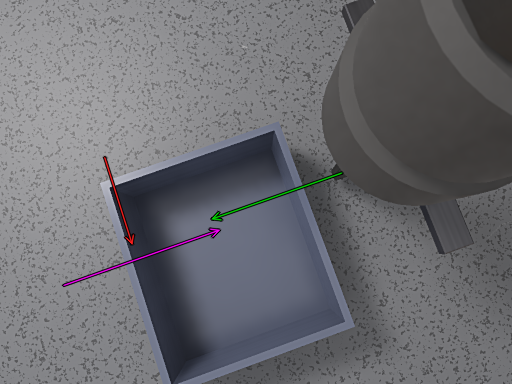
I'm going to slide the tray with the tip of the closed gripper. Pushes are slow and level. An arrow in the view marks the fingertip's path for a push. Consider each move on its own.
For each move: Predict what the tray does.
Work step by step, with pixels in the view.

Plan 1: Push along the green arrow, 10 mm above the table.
Center of mass: [228, 252]
Path: [341, 173] to [212, 218]
Looking along the push, its line passes 23 mm right of the center of mass.
Pushing on the right turns it counterclockwise.
Answer: It slides, and turns counterclockwise by about 25° (seen from above).

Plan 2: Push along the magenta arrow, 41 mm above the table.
Center of mass: [228, 252]
Path: [63, 285] to [218, 230]
Looking along the push, its line passes 13 mm left of the center of mass.
Pushing on the left turns it clockwise.
Answer: It slides, and turns clockwise by about 15° (seen from above).
